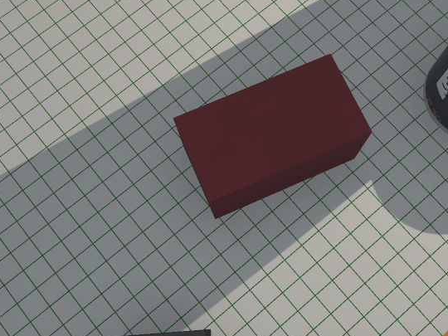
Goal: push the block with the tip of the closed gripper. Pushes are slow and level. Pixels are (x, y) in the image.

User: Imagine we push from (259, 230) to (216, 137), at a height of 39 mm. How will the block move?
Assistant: It slides, and turns clockwise by about 40° (seen from above).

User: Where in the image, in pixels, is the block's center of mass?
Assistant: (270, 139)

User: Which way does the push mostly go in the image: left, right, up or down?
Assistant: up
